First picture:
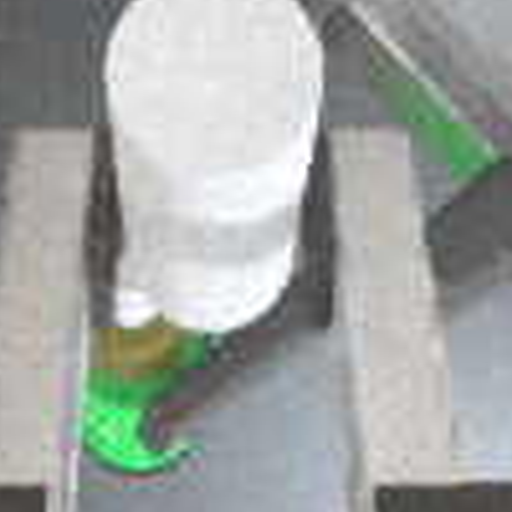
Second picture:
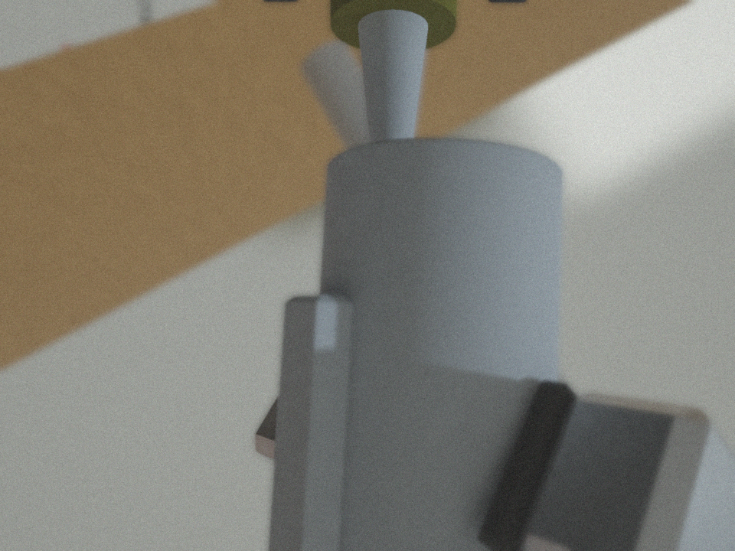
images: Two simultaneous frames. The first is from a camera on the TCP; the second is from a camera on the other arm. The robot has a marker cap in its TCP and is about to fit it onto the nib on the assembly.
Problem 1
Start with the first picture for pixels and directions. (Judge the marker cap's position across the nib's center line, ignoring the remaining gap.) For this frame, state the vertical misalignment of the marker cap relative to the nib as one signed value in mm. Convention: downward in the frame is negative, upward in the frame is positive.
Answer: +2.1 mm
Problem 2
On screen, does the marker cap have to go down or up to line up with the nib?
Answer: Down
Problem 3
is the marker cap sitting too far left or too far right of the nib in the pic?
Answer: too far right
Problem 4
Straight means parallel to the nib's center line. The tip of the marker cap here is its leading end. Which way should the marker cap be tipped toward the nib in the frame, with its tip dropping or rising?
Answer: rising
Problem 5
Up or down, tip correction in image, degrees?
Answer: Up 2°
